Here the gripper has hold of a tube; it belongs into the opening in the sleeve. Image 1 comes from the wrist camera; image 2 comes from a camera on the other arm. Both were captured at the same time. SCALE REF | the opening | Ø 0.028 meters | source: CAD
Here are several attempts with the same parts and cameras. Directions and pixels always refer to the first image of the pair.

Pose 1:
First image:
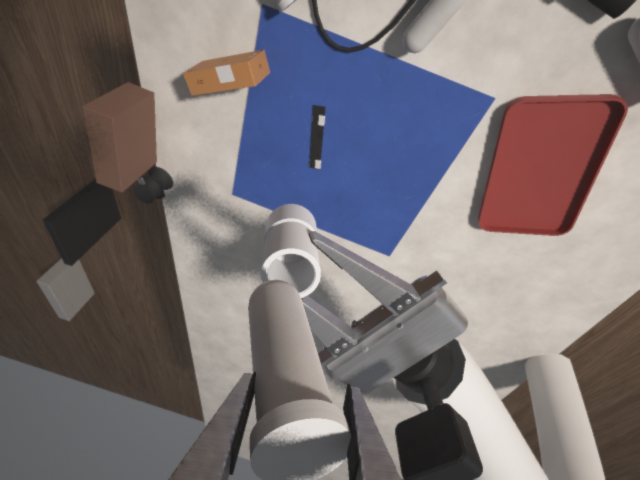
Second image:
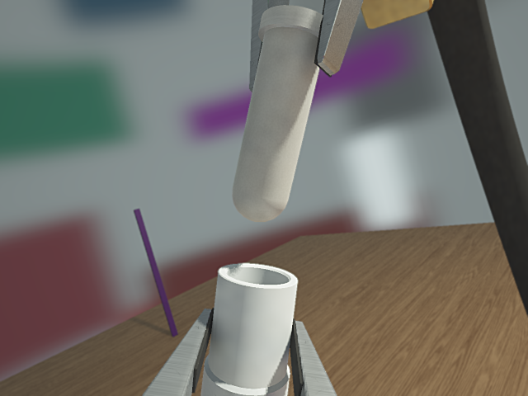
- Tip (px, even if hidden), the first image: (272, 291)
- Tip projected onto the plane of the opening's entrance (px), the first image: (274, 269)
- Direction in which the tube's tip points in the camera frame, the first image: [-0.20, -0.45, 0.87]

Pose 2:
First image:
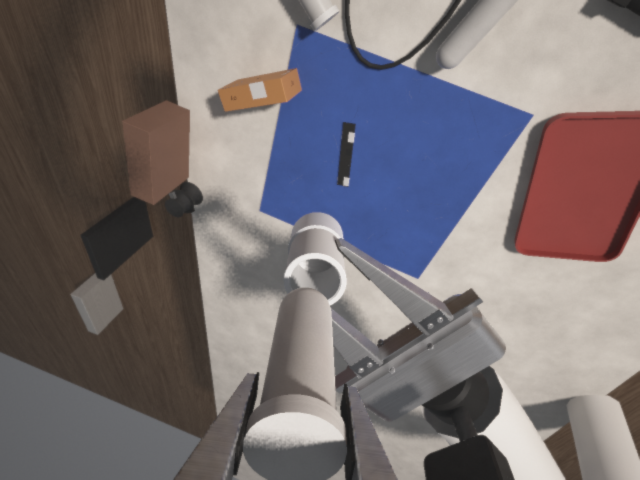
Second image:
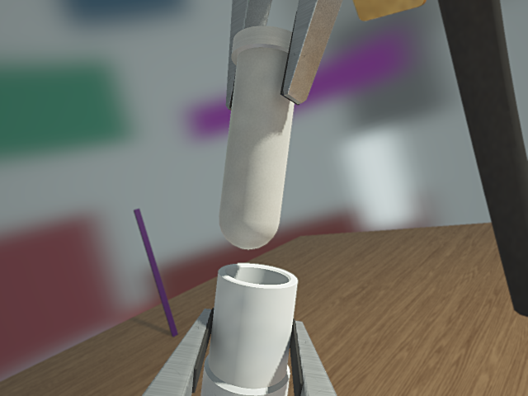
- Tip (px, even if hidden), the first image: (305, 300)
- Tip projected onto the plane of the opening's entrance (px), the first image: (306, 290)
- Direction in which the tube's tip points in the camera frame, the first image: [0.03, -0.38, 0.93]

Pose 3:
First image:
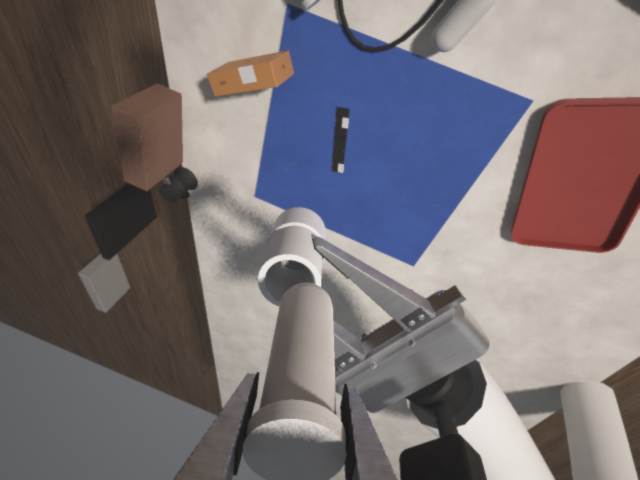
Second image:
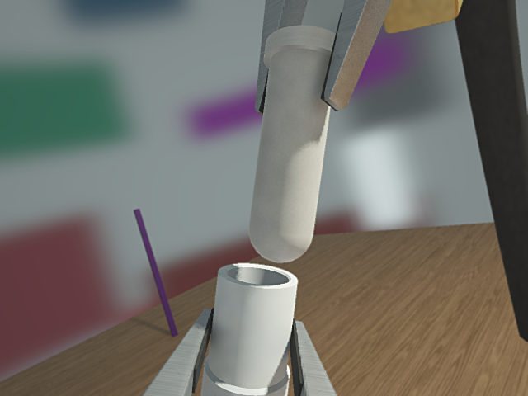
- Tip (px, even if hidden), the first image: (307, 294)
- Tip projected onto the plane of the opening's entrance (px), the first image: (308, 286)
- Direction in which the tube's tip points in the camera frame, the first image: [0.04, -0.43, 0.90]

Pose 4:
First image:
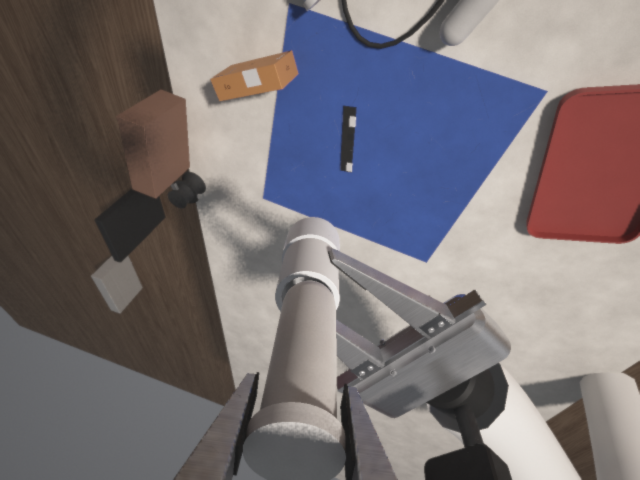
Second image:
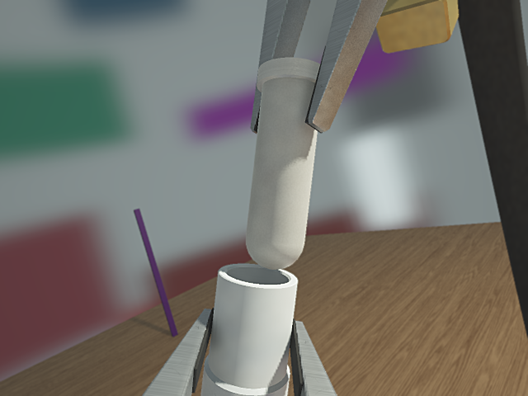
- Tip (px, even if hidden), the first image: (310, 292)
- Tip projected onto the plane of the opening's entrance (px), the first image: (310, 289)
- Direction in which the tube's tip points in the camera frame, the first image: [0.06, -0.45, 0.89]

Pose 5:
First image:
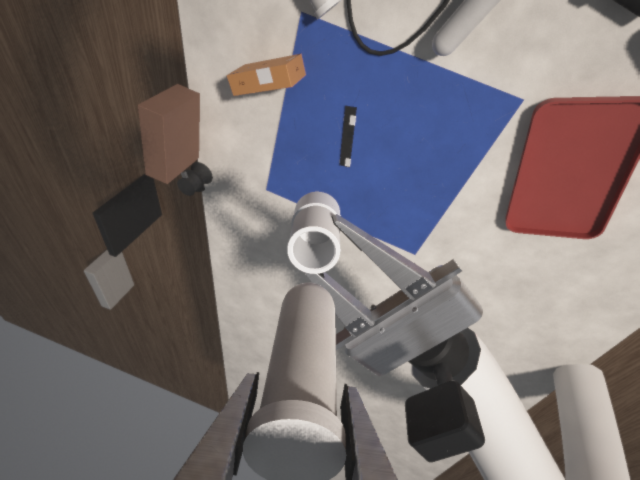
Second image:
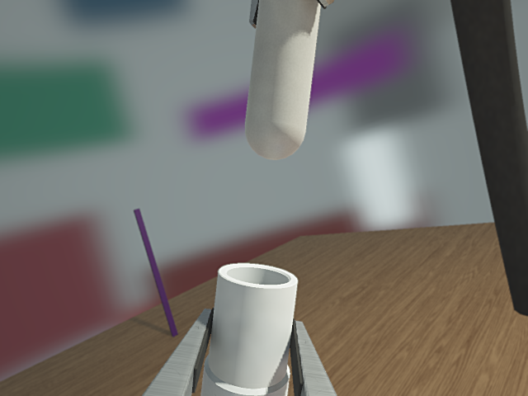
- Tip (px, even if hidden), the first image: (309, 294)
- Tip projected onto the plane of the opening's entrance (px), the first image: (313, 251)
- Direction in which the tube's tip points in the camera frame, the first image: [0.05, -0.43, 0.90]

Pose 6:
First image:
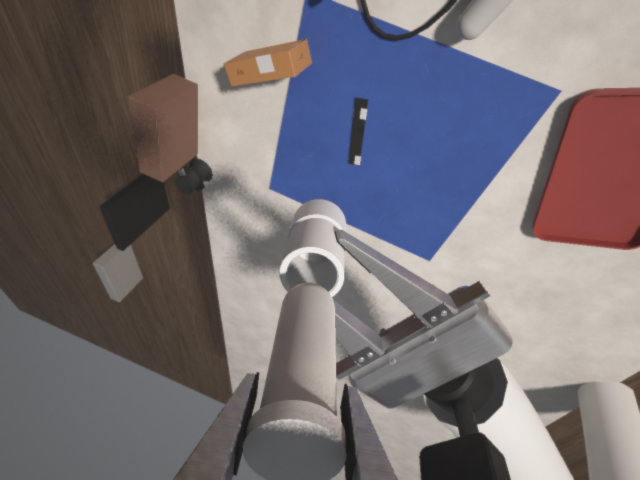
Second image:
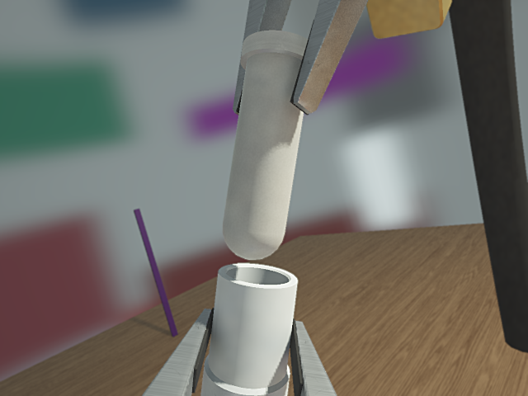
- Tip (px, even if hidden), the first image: (309, 294)
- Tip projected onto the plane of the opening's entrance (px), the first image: (310, 286)
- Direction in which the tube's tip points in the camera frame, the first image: [0.05, -0.43, 0.90]
